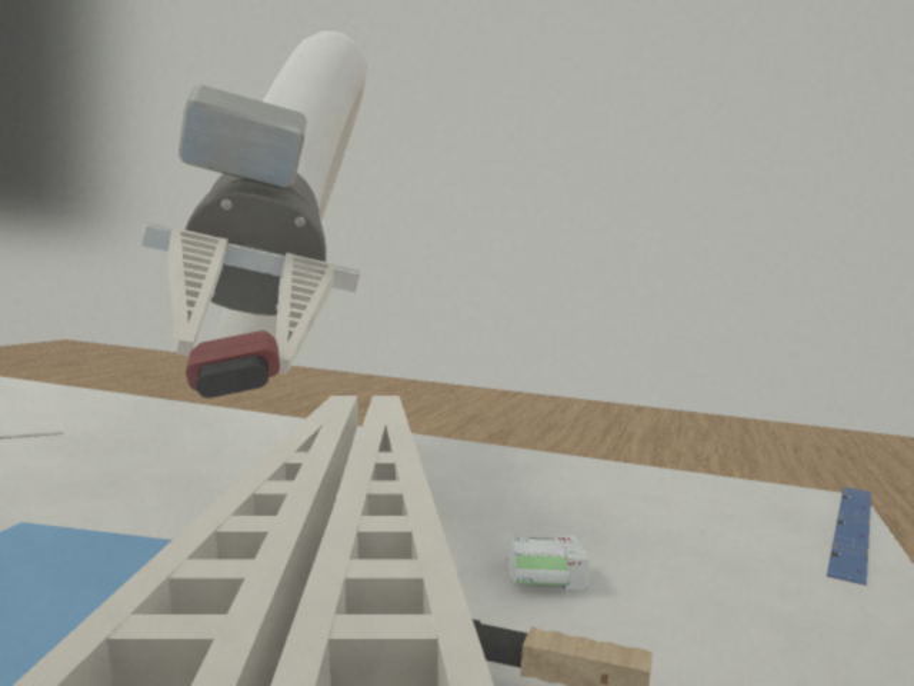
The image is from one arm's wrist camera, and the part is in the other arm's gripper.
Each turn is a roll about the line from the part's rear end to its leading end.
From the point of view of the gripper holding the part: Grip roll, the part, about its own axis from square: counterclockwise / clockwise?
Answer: clockwise
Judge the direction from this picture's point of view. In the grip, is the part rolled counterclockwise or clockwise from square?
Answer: counterclockwise
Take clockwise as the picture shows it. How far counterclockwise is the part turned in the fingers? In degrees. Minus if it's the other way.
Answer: +24
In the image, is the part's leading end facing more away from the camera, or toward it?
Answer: toward
